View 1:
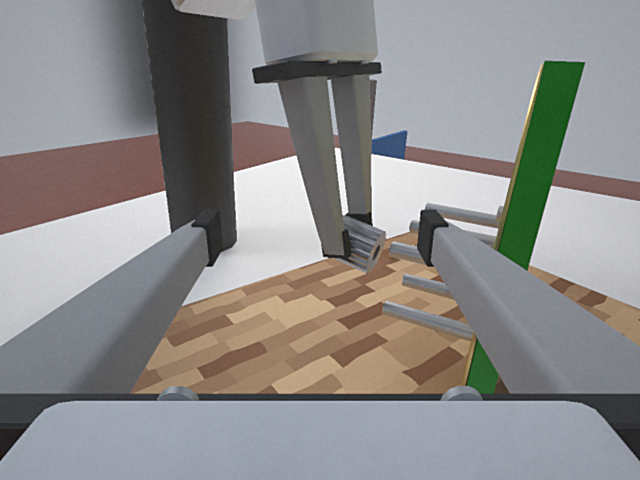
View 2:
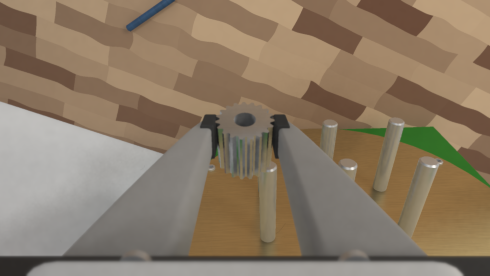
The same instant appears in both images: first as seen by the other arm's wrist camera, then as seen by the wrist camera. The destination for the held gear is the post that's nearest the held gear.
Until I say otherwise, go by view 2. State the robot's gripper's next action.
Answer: Tilt the held gear's rear end 2.2° left and 9.6° to the far side, pivoting on its leading end. Move the held gear 10.8 mm right and 1.1 mm to the far side. Then push it straight on.
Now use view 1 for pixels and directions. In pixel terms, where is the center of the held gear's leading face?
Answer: (376, 252)
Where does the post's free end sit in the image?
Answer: (391, 248)
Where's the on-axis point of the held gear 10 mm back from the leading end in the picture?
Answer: (359, 245)
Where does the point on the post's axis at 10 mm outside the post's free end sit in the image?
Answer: (373, 244)
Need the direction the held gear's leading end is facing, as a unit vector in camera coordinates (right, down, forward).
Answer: [0.85, 0.38, -0.36]
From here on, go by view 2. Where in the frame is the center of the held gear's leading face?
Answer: (244, 159)
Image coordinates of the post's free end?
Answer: (268, 165)
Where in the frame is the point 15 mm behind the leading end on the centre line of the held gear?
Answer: (244, 135)
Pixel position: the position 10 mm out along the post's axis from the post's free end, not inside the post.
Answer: (268, 147)
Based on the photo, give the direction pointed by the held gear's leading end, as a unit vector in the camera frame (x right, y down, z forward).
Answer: [0.00, 0.73, 0.68]
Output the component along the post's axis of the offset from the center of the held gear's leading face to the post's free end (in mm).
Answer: 4.7
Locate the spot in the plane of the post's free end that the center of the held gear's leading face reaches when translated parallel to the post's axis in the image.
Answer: (245, 167)
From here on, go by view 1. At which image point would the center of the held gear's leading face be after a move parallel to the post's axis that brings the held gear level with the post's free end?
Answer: (384, 254)
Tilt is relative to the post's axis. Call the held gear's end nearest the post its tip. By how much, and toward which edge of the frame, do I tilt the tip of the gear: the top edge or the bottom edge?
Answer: 9.5° toward the top edge
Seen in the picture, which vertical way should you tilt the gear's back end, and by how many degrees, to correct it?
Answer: Down, 9.5°
